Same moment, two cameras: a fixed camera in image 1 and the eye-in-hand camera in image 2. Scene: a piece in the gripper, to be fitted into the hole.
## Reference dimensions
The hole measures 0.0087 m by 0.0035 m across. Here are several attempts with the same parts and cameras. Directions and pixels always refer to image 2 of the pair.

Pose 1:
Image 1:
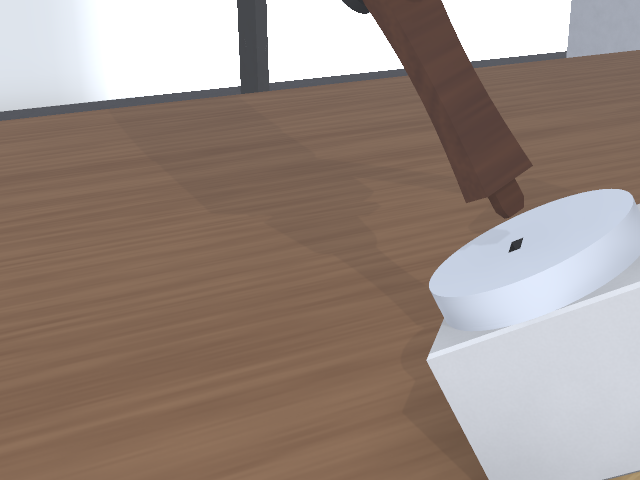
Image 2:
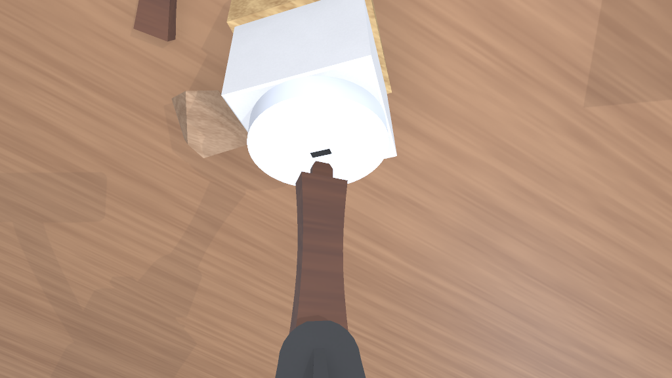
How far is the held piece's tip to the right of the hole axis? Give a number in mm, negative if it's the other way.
0.2
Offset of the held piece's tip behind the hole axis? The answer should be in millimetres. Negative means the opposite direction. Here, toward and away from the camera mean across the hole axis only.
-4.1
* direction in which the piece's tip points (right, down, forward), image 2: [0.00, -0.85, 0.52]

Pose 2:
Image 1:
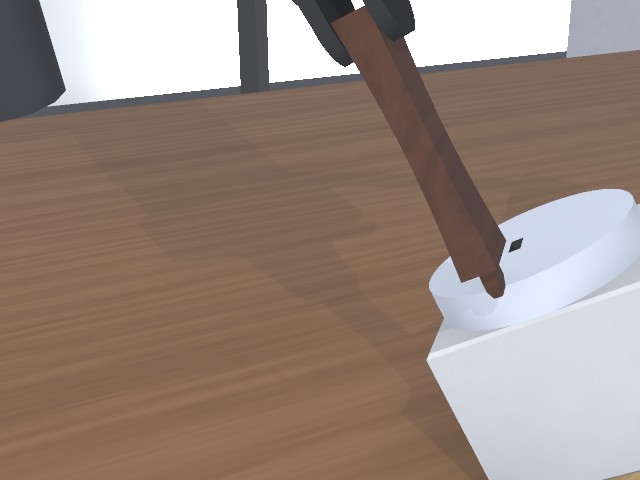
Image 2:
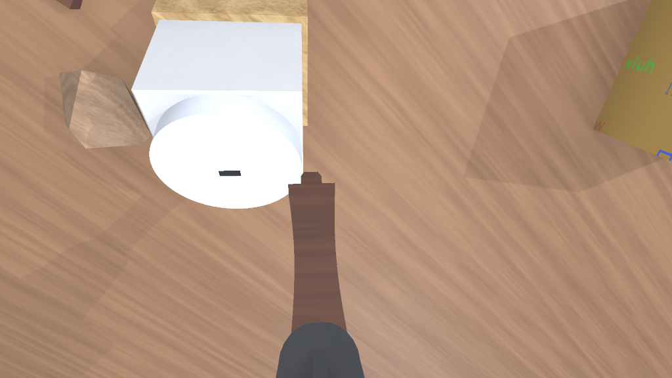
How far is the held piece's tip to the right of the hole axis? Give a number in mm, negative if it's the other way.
32.8
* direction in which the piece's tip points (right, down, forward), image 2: [-0.08, -0.80, 0.60]
